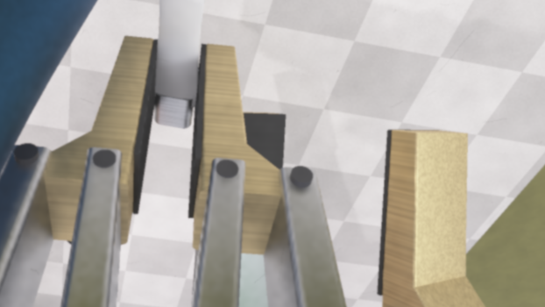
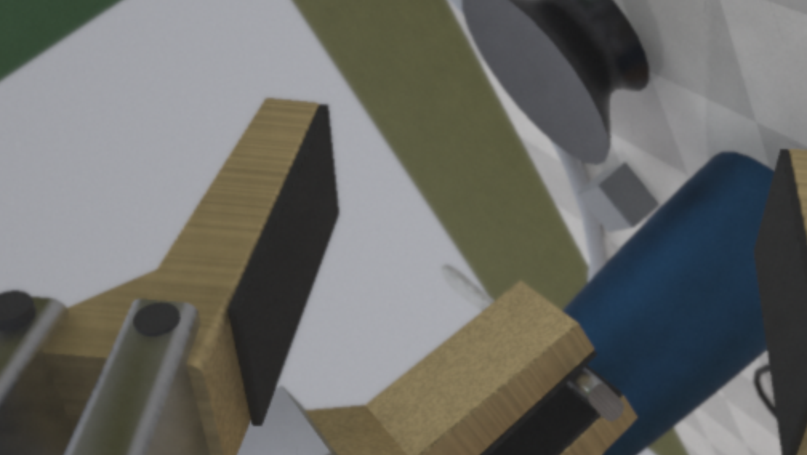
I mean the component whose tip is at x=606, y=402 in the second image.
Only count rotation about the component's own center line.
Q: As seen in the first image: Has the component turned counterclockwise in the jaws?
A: no
